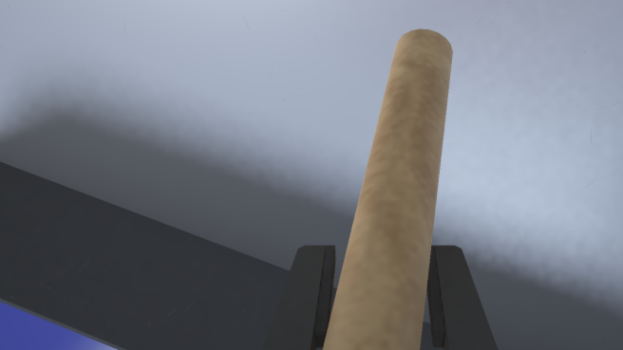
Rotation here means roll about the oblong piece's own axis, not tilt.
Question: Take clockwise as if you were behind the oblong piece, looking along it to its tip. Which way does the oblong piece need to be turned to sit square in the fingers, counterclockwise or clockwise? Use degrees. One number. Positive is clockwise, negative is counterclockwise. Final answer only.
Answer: -8

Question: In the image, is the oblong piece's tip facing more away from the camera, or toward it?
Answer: Away
